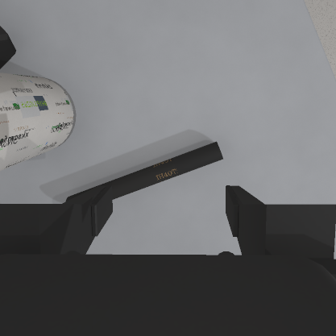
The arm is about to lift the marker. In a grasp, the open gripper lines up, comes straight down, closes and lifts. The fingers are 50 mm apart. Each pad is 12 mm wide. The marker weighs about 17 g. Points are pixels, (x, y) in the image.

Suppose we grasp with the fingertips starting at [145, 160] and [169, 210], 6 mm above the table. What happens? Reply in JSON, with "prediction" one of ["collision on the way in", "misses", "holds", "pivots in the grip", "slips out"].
{"prediction": "holds"}
